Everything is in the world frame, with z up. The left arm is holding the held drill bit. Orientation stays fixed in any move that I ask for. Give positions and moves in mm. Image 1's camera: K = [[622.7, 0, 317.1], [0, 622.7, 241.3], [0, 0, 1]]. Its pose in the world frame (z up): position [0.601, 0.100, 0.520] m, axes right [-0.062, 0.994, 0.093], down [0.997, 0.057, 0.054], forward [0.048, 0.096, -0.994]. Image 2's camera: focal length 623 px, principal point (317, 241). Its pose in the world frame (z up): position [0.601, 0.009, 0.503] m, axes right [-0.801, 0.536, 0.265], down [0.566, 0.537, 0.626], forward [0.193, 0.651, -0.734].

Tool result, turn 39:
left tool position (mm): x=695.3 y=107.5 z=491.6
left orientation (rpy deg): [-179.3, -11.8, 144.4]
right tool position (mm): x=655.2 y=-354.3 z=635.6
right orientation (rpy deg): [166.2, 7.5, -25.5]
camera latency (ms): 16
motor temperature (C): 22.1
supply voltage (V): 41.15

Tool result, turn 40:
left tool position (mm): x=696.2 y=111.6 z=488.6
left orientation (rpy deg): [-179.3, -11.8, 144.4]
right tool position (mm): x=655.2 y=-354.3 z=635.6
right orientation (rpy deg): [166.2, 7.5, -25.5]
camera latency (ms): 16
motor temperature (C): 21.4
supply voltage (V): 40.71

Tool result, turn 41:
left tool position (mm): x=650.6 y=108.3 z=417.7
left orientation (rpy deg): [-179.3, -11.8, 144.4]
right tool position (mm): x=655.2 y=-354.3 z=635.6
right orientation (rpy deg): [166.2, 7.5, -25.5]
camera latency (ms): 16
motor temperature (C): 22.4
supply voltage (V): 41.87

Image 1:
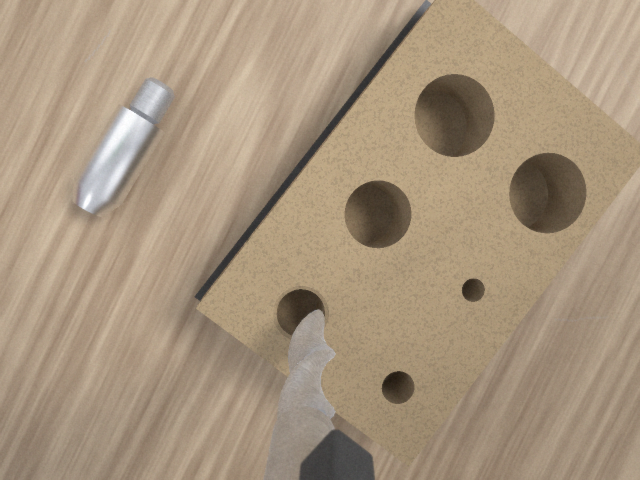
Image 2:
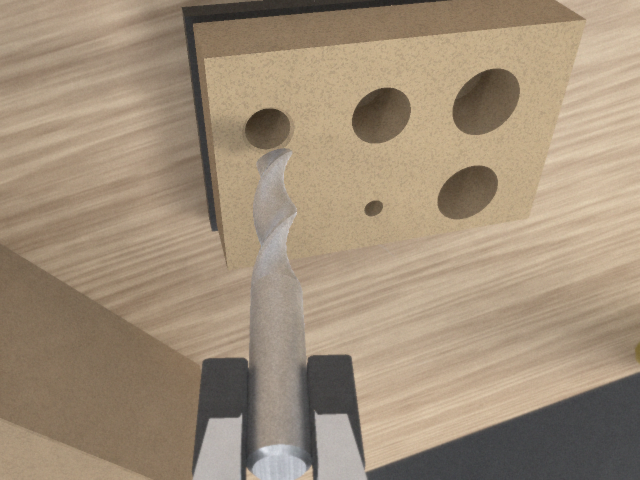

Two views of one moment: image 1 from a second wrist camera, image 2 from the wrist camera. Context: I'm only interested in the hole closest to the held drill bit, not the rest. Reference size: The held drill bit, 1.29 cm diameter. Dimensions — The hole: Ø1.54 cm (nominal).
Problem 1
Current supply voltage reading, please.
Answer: 41.87 V
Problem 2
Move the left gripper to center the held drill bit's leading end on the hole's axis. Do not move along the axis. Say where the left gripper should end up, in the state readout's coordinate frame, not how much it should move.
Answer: x=647.8 y=104.8 z=417.7
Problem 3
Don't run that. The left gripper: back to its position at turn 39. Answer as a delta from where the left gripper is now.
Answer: x=44.7 y=-0.8 z=73.9
